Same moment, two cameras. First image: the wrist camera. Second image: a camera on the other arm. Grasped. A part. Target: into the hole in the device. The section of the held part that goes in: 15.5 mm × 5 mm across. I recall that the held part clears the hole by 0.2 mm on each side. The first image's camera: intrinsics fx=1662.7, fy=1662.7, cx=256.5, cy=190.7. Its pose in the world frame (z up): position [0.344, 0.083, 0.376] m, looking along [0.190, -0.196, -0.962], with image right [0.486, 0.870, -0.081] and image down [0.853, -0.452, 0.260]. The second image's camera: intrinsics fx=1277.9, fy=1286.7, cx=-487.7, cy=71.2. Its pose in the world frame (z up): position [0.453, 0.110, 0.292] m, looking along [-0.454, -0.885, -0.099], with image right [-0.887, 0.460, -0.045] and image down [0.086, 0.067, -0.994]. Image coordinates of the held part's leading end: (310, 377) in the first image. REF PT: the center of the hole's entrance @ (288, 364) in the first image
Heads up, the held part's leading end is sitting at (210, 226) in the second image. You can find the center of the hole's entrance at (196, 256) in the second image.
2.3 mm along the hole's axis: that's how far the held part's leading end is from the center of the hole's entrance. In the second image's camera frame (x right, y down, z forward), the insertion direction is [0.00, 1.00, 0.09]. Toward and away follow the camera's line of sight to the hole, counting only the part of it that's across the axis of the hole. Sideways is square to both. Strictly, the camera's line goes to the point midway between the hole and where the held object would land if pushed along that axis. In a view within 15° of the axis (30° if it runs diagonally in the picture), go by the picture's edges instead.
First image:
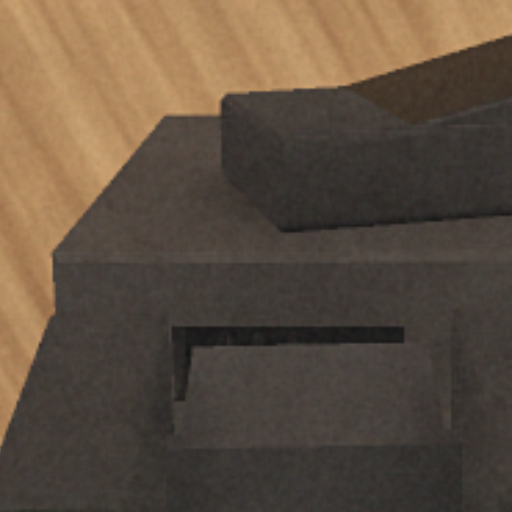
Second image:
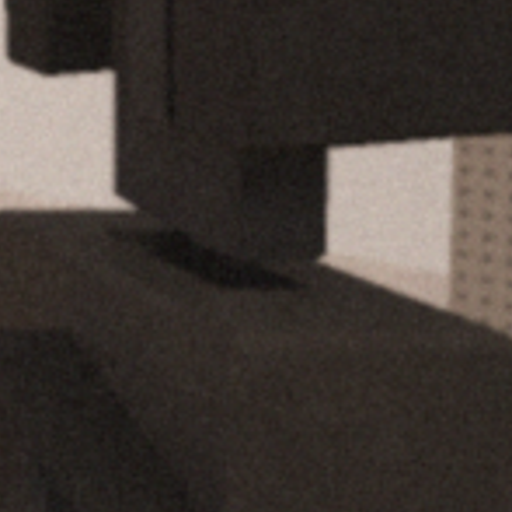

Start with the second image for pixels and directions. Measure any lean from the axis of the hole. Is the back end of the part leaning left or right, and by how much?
Left, 2°

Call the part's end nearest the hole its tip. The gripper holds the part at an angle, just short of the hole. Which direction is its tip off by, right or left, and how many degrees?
Right, 2 degrees

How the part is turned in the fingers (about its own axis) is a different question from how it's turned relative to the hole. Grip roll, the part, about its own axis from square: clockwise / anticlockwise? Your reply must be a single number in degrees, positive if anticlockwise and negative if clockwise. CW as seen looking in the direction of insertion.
0

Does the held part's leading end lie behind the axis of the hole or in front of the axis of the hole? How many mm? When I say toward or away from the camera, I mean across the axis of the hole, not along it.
in front, 2 mm

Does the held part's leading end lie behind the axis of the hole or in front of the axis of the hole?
in front

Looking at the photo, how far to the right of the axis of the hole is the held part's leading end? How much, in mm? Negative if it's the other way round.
+1

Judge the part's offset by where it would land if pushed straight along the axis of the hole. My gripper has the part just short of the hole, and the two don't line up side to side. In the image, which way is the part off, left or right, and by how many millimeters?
Right, 1 mm

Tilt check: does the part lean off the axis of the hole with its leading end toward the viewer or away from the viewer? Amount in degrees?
away, 6 degrees

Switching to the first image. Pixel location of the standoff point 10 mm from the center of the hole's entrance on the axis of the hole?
(277, 415)

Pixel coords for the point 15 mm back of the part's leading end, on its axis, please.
(313, 481)

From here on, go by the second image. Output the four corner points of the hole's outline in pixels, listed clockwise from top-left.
(99, 230), (174, 230), (314, 288), (222, 288)

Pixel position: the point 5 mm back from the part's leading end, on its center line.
(210, 149)

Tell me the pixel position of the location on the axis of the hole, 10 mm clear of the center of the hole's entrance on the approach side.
(204, 102)

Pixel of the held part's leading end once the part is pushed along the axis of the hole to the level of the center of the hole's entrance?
(208, 262)

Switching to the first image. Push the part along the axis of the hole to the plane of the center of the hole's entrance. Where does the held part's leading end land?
(312, 366)
